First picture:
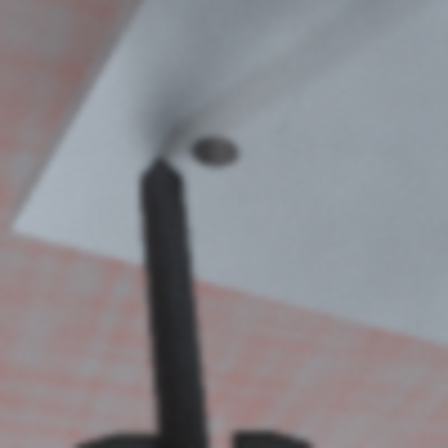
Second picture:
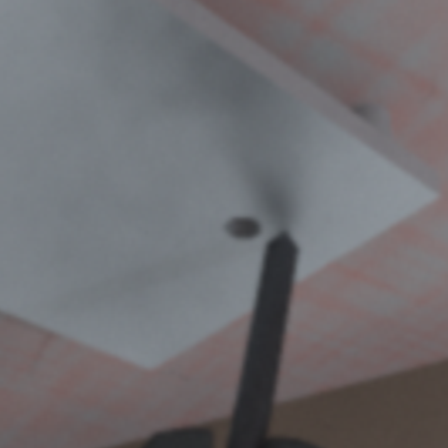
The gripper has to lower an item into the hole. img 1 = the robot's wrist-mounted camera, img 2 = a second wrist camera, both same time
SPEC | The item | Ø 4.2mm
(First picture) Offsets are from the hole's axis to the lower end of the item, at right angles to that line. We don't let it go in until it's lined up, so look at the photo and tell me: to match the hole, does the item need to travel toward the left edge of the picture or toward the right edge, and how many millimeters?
Toward the right edge, 5.0 mm
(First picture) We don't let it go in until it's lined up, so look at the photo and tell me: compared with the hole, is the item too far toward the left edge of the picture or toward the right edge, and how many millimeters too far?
Toward the left edge, 5.0 mm
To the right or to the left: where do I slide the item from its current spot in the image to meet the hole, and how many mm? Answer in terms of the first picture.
To the right, 5.0 mm
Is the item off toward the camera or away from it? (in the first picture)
away
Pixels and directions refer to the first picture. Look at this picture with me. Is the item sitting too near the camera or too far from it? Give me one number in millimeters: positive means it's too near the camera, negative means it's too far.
-1.4 mm
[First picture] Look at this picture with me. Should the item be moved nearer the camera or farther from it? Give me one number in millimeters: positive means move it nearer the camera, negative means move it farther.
+1.4 mm
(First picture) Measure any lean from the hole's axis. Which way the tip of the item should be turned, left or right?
It should be turned to the right.
